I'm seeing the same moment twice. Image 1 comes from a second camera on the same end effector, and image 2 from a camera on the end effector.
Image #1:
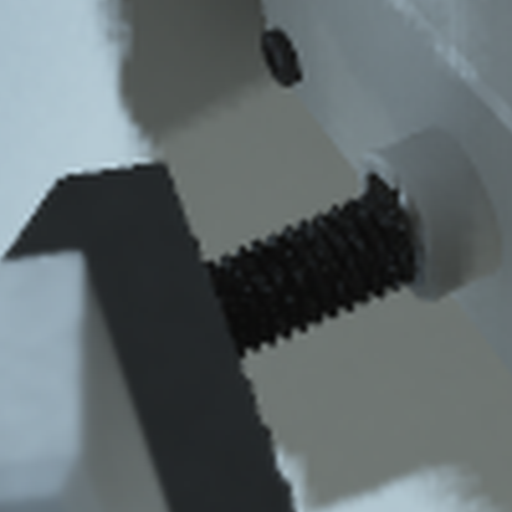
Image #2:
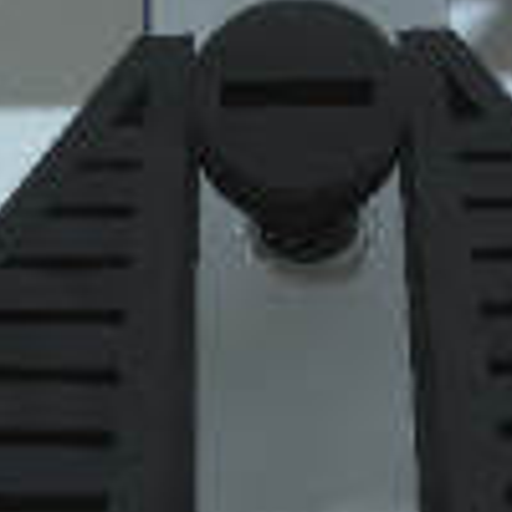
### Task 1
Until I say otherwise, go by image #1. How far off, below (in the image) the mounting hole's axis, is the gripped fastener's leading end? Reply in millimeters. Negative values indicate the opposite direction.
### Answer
0.4
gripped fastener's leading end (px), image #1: (393, 236)
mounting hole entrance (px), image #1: (394, 230)
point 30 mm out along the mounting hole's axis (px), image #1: (22, 392)
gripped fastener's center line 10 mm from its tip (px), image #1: (273, 289)
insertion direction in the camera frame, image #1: [0.91, -0.38, 0.15]
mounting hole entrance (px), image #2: (307, 211)
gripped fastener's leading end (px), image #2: (300, 210)
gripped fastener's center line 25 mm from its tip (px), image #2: (297, 112)
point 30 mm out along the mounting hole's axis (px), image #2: (306, 88)
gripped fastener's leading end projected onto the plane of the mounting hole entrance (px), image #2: (300, 211)
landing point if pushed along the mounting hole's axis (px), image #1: (394, 235)
